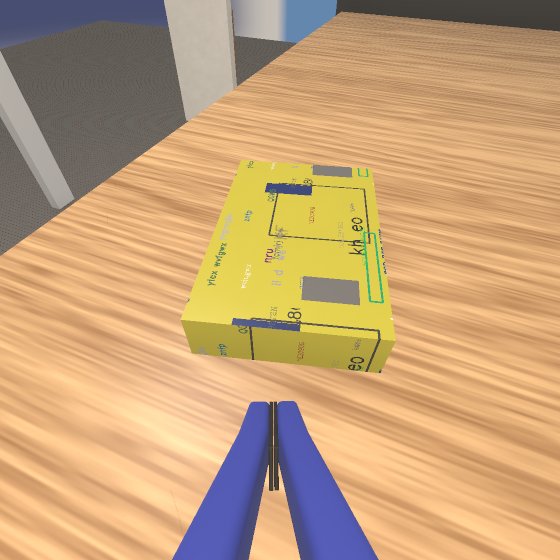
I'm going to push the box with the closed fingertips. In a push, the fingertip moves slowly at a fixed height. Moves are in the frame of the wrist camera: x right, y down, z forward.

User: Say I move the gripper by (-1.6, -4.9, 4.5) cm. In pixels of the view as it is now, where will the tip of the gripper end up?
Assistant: (243, 281)

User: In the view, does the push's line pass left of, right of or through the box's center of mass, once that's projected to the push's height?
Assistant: Left of it

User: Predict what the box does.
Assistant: It slides, and turns clockwise by about 10° (seen from above).

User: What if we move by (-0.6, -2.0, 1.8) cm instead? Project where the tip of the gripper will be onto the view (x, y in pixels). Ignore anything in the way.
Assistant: (260, 352)

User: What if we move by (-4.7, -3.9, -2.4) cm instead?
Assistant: (109, 316)
